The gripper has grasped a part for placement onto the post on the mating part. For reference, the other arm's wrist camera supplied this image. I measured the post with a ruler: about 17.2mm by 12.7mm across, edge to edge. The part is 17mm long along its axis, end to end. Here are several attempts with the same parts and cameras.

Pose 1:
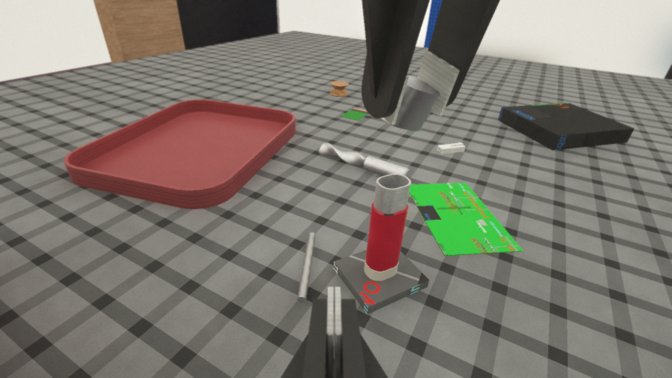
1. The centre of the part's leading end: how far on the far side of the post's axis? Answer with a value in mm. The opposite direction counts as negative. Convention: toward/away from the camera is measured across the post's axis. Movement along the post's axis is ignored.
-1.8

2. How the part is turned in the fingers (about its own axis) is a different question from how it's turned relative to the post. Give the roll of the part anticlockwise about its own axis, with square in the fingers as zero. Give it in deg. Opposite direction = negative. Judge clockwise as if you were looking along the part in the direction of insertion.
-11

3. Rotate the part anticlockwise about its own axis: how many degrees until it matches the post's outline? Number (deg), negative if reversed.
10

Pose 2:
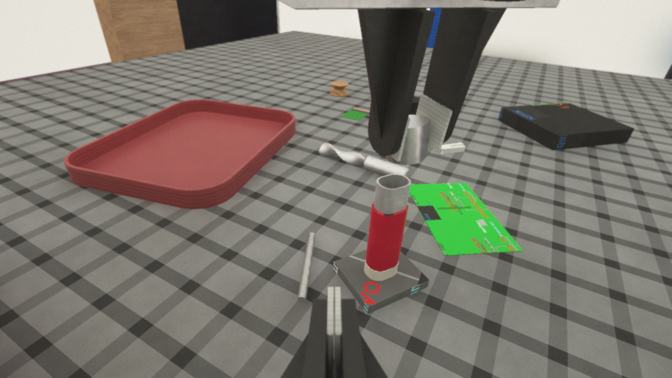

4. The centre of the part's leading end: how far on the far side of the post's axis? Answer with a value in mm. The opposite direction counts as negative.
3.8

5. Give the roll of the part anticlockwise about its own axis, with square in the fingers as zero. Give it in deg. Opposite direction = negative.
29

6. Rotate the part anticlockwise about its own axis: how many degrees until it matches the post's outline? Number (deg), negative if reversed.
-29

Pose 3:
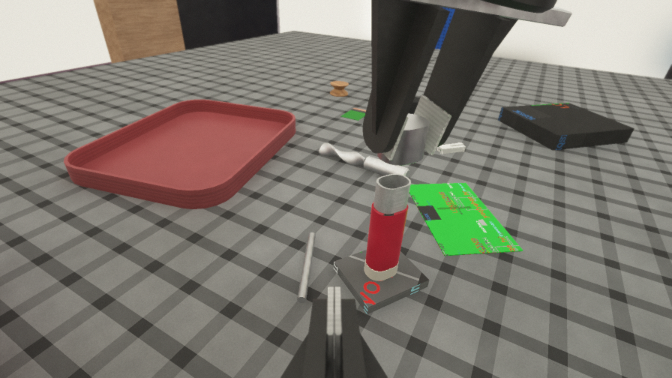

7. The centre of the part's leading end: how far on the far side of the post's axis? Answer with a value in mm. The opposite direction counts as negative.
1.3

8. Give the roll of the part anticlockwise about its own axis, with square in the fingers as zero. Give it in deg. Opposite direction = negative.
0

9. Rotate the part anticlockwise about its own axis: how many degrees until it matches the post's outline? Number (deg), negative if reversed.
0

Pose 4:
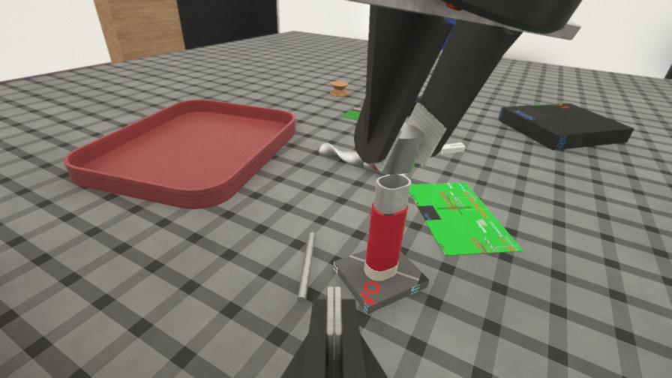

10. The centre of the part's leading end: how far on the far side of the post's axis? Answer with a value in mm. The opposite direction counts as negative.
-8.1

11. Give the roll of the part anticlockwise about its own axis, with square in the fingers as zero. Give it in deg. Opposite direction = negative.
0

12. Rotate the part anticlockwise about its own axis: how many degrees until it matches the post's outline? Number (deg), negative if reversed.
0

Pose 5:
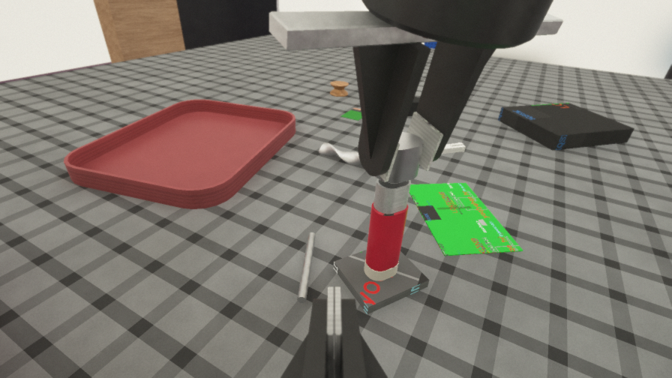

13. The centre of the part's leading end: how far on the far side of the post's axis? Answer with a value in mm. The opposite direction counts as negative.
0.0

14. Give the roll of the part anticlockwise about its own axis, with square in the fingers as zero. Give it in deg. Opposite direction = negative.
0

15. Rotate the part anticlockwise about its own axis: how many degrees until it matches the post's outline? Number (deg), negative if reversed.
0

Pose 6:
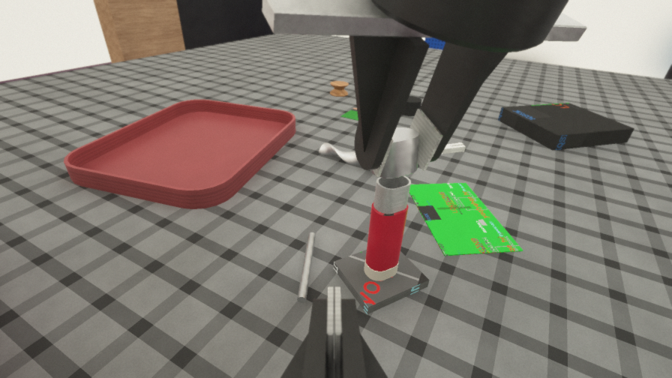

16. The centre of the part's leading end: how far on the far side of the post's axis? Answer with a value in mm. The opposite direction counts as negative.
-2.5

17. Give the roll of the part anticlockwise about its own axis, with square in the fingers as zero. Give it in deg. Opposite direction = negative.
-1

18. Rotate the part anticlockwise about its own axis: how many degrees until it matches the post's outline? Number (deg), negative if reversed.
7
